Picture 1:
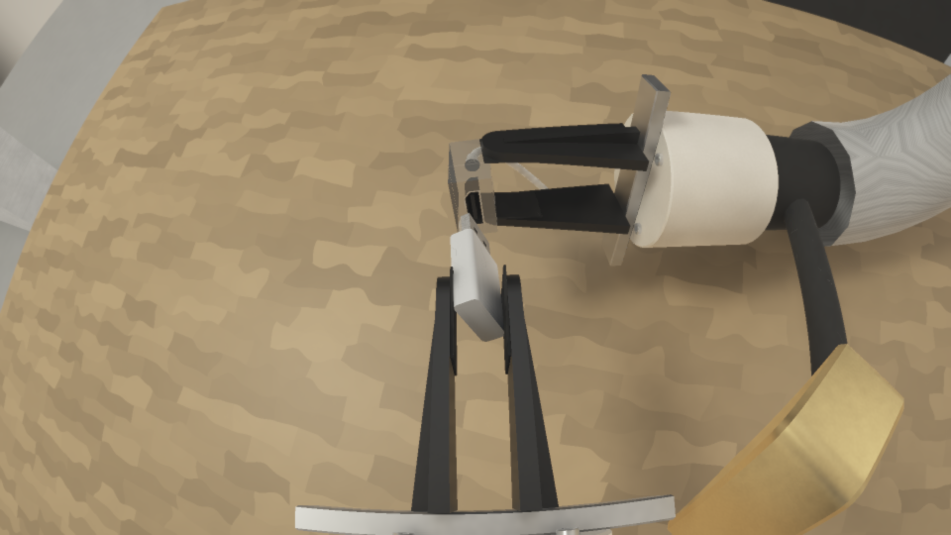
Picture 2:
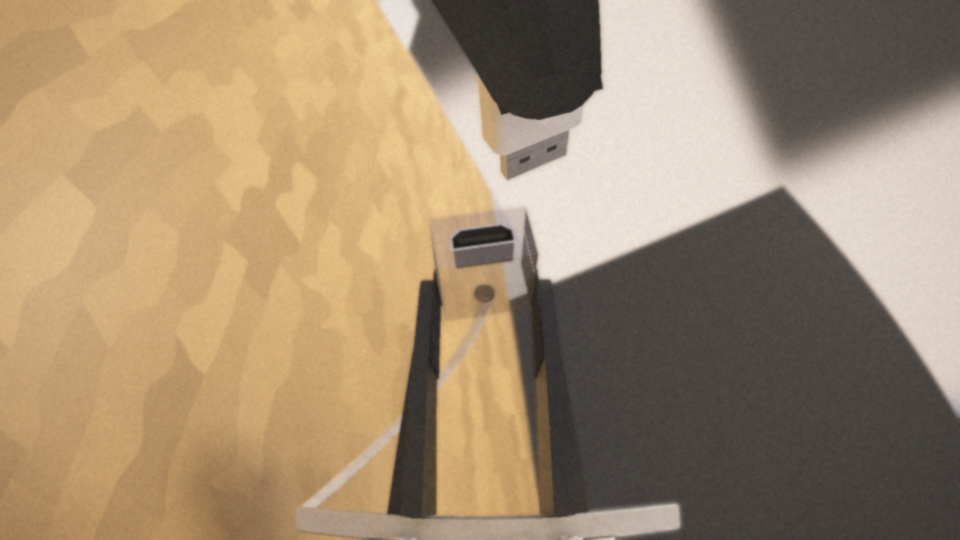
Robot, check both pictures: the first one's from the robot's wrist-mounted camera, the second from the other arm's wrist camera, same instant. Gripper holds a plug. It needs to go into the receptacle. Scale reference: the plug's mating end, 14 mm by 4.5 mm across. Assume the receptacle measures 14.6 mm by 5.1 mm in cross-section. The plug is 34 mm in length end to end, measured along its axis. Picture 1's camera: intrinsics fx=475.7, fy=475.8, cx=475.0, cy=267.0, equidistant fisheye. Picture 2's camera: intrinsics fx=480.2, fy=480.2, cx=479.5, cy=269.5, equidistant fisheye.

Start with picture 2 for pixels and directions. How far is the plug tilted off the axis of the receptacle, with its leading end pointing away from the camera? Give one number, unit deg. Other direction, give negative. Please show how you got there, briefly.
Leading end at (531, 161)
10 mm back along its center line: (533, 125)
If it were straight, that would be at (534, 124)
The difference has a component of 1.4 px nearer to the camera
At about 3.49 px/mm, that's 1.4 / 3.49 = 0.4 mm
Its rear end leans asin(0.4 / 10) = 2° that way, so its leading end points further from the camera
So: 2

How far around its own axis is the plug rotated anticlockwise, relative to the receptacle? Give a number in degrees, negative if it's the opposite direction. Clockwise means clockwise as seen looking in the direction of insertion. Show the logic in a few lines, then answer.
Across its leading end, its midline runs from (501, 174) to (560, 149)
Matched to the receptacle, that would run from (497, 166) to (565, 156)
So it's rolled about 19° anticlockwise
So: 19
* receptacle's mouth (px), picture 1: (473, 208)
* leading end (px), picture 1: (472, 230)
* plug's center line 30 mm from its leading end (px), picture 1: (479, 308)
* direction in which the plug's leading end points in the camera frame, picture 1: [-0.06, -0.73, 0.68]
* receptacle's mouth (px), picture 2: (482, 236)
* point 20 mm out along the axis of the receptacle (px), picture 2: (480, 179)
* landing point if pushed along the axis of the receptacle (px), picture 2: (525, 231)
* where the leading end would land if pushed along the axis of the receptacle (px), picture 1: (471, 184)

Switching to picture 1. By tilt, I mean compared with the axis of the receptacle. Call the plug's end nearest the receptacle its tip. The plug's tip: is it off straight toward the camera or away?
Toward, by 2°.

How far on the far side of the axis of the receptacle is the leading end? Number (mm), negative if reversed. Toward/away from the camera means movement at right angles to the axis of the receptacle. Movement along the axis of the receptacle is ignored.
-10.5

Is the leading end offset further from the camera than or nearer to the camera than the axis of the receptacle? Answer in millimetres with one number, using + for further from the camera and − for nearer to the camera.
-10.5
